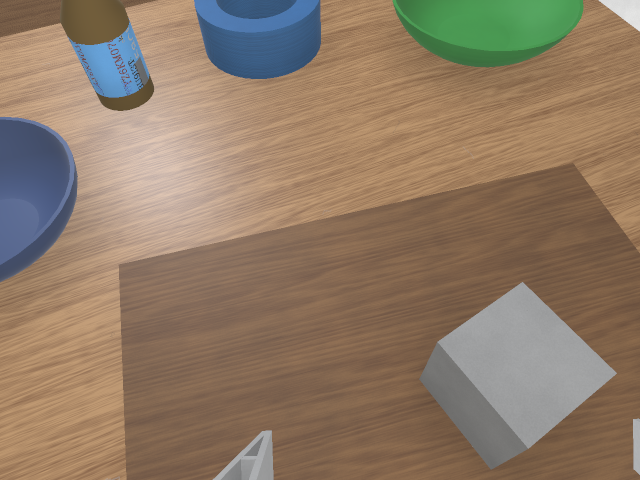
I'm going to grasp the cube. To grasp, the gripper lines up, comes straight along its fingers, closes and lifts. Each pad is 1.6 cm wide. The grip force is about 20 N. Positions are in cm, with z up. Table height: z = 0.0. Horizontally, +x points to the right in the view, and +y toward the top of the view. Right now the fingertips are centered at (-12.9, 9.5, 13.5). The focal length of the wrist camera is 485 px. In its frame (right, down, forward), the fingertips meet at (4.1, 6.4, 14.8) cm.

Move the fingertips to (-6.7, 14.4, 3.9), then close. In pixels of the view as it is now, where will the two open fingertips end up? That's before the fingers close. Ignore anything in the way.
(413, 386) and (623, 379)

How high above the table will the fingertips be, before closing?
3.9 cm

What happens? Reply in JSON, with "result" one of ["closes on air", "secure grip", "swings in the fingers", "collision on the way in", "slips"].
{"result": "secure grip"}
